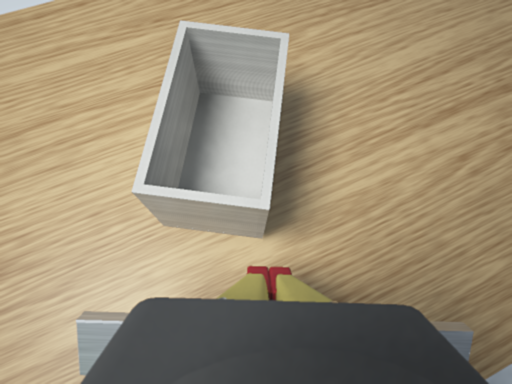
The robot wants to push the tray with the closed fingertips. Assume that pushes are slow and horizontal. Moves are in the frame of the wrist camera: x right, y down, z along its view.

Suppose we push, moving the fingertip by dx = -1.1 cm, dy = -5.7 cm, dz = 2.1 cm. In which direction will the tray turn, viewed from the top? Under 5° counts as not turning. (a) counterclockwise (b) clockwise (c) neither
a
